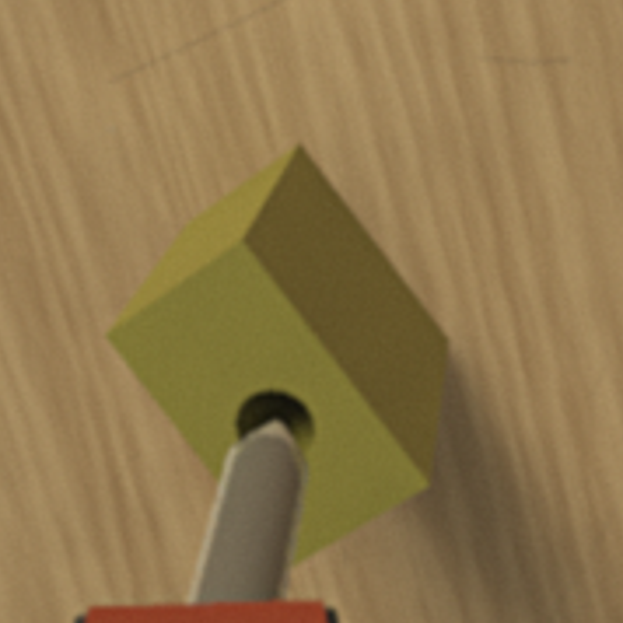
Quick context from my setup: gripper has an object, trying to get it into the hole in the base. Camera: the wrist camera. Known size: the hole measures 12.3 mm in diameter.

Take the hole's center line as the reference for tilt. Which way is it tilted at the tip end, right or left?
left
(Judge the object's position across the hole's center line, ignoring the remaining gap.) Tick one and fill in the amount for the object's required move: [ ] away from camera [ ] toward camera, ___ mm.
Away from camera, 12.2 mm
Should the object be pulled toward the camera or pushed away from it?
pushed
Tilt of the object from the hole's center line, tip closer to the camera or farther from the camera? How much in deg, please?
6° closer
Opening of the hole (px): (274, 426)
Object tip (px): (276, 431)
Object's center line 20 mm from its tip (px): (256, 517)
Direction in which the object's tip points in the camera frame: [0.18, -0.37, 0.91]
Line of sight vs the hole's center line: 26°
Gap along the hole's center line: 26.6 mm
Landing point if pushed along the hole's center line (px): (303, 358)
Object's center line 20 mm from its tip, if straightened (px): (250, 498)
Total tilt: 8°
